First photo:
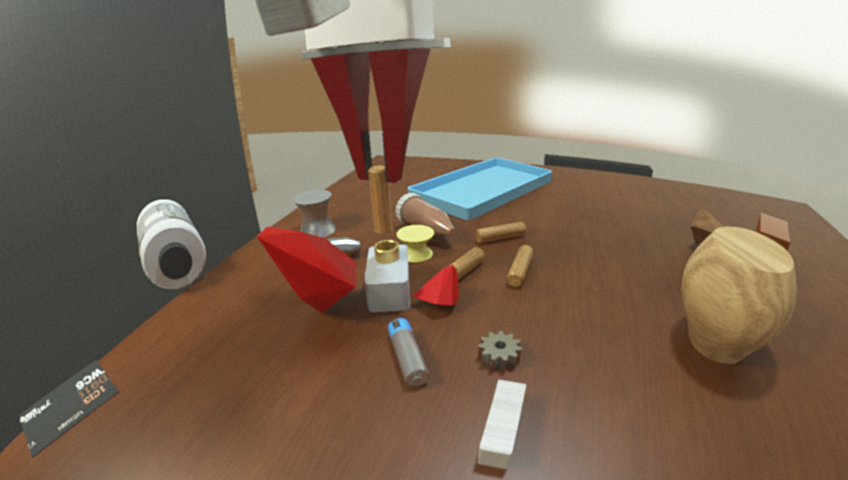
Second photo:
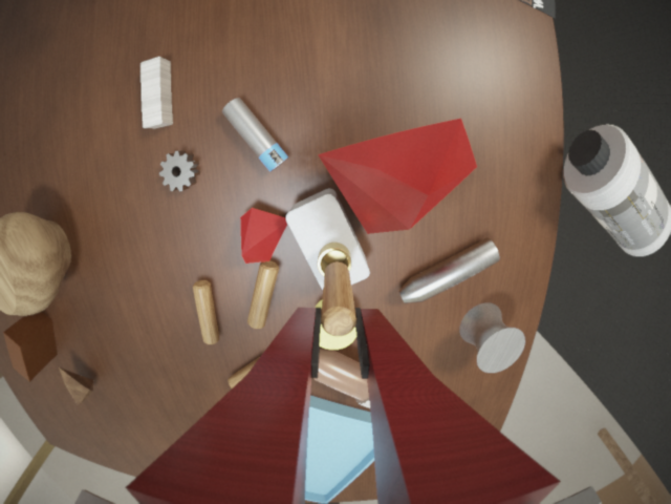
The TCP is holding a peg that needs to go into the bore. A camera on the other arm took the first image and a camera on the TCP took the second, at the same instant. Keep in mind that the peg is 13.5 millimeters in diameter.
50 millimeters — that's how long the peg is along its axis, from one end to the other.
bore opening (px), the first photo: [386, 245]
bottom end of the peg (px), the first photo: [383, 231]
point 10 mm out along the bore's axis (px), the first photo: [385, 233]
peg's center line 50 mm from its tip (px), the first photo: [377, 168]
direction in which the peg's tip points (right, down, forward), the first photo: [0.05, 0.88, 0.48]
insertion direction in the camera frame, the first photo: [0.05, 0.88, 0.47]
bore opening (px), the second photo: [334, 264]
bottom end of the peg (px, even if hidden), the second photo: [337, 273]
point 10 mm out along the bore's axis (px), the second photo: [334, 271]
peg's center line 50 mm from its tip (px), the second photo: [338, 323]
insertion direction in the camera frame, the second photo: [-0.01, -0.33, 0.94]
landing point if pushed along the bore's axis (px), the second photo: [336, 265]
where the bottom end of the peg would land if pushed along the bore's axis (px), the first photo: [385, 245]
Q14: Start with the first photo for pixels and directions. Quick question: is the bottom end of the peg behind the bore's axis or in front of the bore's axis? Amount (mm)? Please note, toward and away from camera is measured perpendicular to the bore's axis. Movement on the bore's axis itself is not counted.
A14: behind, 1.0 mm
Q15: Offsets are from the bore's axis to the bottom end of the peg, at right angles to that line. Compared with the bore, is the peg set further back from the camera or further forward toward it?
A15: Further back
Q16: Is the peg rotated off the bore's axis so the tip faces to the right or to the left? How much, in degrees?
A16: 0°
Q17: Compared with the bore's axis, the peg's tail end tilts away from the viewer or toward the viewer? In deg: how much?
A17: toward, 1°
